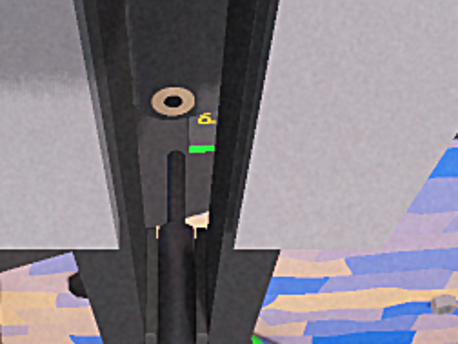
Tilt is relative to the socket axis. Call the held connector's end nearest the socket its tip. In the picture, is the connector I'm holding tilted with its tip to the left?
No

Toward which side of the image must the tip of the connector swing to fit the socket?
Left

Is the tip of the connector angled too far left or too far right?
Too far right

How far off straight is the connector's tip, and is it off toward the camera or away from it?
6.3°, toward the camera

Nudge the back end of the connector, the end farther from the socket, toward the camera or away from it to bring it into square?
Toward the camera
